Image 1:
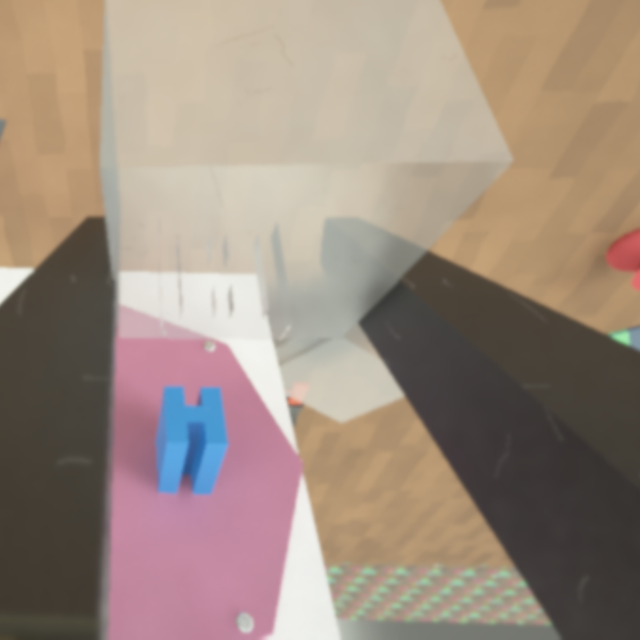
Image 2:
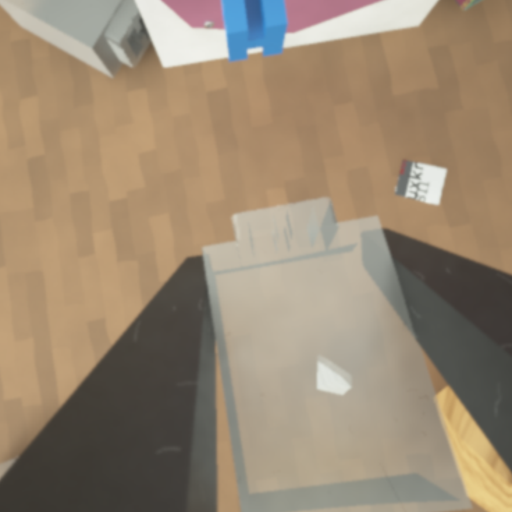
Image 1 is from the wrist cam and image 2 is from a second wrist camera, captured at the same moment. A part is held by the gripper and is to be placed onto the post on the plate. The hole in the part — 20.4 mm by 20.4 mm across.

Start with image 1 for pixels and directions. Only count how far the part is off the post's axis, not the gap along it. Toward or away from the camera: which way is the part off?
Away from the camera
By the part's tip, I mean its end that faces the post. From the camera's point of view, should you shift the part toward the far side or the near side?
The near side
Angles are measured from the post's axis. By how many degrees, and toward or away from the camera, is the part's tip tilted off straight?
16 degrees, away from the camera.
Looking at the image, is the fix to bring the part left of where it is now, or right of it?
The fix is to bring it right.
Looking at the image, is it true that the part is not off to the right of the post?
Yes
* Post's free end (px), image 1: (194, 413)
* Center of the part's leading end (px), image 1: (217, 281)
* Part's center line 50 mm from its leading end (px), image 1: (247, 175)
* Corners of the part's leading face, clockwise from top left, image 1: (157, 230), (269, 229), (286, 339), (161, 339)
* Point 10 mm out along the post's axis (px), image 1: (198, 398)
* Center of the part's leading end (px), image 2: (279, 222)
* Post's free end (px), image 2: (256, 44)
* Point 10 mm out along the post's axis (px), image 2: (260, 72)
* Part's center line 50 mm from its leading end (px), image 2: (315, 381)
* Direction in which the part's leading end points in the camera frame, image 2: [-0.14, -0.92, 0.37]
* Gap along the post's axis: 59.9 mm
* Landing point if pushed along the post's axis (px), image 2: (256, 52)
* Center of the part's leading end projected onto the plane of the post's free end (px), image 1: (192, 397)
